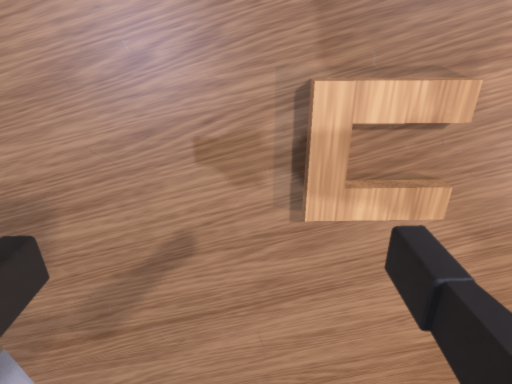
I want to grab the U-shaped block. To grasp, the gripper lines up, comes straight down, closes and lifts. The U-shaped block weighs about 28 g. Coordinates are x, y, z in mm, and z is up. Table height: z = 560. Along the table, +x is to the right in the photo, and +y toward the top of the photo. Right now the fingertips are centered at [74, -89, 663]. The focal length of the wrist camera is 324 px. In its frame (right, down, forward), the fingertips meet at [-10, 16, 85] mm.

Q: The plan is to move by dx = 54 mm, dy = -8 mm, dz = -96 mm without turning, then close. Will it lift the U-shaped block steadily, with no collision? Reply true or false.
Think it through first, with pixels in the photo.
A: Open fingertips: [250, 160] and [415, 156]
Their height above the table: 7 mm
Way in: clear.
The fingers overlap it by 4 mm from their tips.
Width at the pads: 20 mm
Once gripped, the pads press on it head-on.
Weight: about 28 g
Center of mass: [371, 153], 25 mm horizontally from the middle of where it's gripped
The pads can hold that.
Answer: true
